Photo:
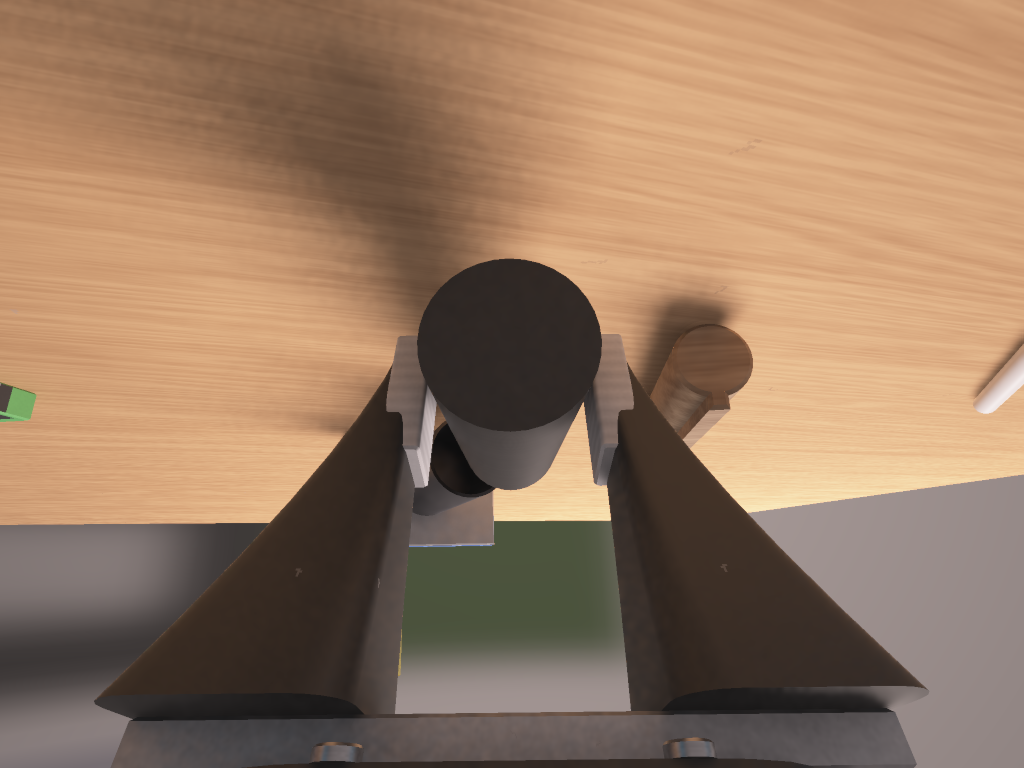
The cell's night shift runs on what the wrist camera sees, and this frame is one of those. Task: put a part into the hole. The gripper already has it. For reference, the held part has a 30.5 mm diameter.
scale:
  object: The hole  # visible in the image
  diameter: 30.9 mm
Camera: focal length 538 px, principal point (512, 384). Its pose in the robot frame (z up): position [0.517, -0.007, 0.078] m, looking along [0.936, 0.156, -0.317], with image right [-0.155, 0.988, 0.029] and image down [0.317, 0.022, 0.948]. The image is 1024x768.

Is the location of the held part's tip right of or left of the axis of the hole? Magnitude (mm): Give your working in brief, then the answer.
Leading end at (510, 443), hole at (470, 454)
Gap along the axis ≈ 36.5 mm
Pushed straight in, it lands at (477, 463)
Its miss has a component of 7.7 px right
Scale that way ≈ 2.44 px/mm
Offset = 7.7 / 2.44 = 3.2 mm
So: Right, 3.2 mm
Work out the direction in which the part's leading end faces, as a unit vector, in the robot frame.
[0.99, 0.15, -0.03]
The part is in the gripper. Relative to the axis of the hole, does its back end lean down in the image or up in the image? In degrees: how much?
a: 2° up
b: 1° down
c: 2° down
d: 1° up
c
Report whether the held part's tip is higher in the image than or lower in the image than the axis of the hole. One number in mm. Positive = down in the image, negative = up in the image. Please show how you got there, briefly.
Leading end at (510, 443), hole at (470, 454)
Gap along the axis ≈ 36.5 mm
Pushed straight in, it lands at (477, 463)
Its miss has a component of 8.0 px down in the image
Scale that way ≈ 2.51 px/mm
Offset = 8.0 / 2.51 = 3.2 mm
So: 3.2
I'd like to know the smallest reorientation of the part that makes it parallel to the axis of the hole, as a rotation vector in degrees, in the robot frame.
[0, -2, -21]
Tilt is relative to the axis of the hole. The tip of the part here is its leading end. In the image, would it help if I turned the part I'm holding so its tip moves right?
No
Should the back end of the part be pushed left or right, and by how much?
Right, 21°
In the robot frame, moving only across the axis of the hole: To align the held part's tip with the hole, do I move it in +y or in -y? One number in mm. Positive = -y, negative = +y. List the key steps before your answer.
Move right ≈ -3.2 mm, along [0.21, 0.98, 0.03]
Move down in the image ≈ -3.2 mm, along [-0.01, -0.03, 1.00]
y: -3.2 × 0.98 + -3.2 × -0.03 = -3.0 mm
So: 3.0
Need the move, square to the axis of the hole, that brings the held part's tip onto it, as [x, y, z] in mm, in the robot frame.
[-0.6, -3.0, -3.3]
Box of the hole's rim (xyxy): [432, 416, 506, 493]
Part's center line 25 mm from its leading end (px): (510, 428)
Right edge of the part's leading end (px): (556, 444)
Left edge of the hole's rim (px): (431, 451)
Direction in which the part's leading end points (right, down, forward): [0.00, 0.29, 0.96]
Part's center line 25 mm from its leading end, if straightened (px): (540, 426)
